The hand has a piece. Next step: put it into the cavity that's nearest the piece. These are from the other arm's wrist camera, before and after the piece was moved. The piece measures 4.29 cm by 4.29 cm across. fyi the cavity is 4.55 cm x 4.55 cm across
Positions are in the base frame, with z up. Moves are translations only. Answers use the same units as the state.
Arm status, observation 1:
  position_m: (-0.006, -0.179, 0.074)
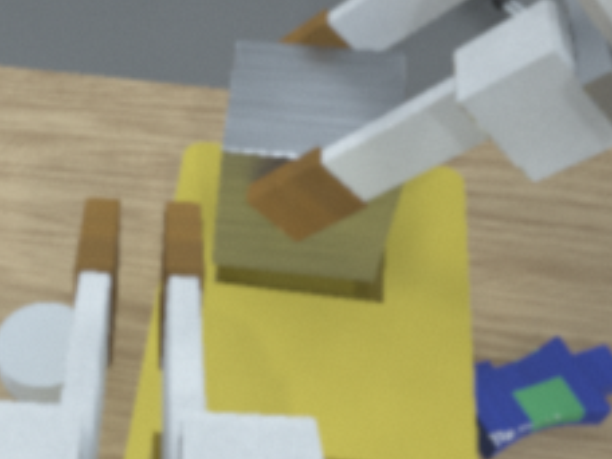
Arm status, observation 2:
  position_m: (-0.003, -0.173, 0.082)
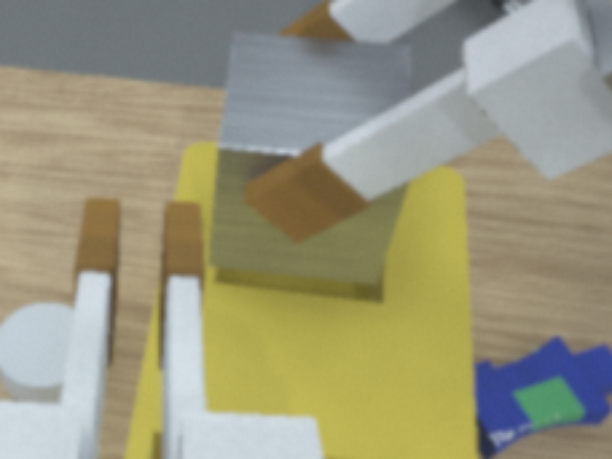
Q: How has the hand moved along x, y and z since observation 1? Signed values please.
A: (0.003, 0.006, 0.008)
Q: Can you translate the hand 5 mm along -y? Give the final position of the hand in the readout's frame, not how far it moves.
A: (-0.003, -0.178, 0.082)
